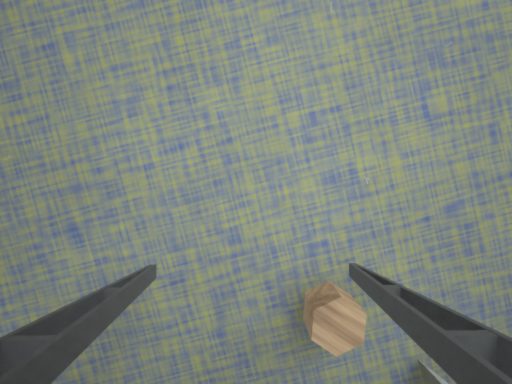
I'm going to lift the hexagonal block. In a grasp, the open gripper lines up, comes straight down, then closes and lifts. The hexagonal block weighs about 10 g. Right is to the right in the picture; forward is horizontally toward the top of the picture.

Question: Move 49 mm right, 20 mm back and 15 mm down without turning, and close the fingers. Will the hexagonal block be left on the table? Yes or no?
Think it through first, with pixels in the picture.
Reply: Open fingertips: (247, 291) and (414, 290)
Their height above the table: 11 mm
Way in: clear.
The fingers overlap it by 9 mm from their tips.
They meet a corner or a slope.
That's too steep for friction to hold.
Answer: Yes

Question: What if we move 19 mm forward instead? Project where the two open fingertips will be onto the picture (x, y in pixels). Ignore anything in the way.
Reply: (155, 235) and (349, 234)

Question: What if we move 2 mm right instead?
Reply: (159, 271) and (351, 269)
